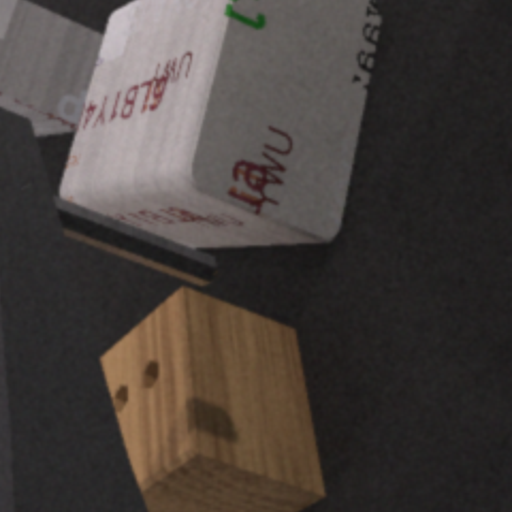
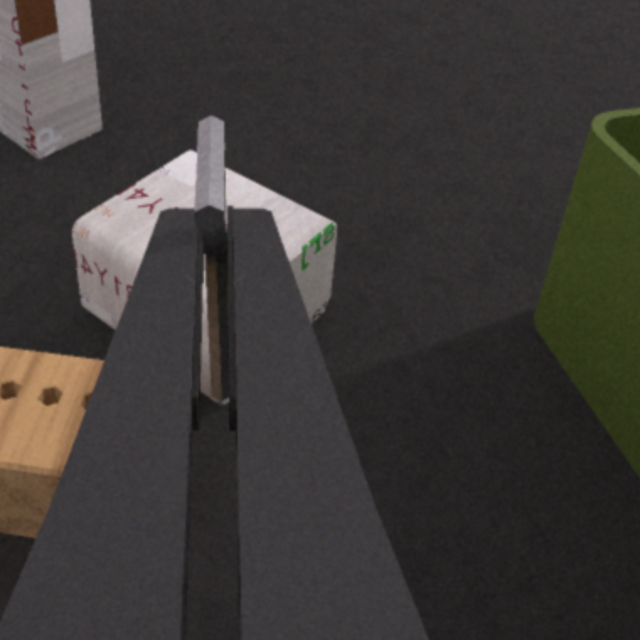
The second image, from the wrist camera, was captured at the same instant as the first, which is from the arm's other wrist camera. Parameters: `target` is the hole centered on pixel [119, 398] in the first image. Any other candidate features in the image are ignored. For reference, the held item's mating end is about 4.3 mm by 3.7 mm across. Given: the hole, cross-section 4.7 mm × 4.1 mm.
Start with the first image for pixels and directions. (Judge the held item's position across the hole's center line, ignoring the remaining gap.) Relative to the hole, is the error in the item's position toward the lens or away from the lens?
Toward the lens
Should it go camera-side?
No.
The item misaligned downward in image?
No
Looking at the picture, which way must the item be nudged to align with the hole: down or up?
Down
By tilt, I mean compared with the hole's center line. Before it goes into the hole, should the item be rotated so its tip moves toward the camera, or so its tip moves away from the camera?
It should be rotated so its tip moves away from the camera.
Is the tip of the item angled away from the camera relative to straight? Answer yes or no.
no
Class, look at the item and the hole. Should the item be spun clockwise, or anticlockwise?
clockwise
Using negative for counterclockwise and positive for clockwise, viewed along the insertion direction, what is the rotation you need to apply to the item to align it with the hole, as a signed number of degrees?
+9.4°
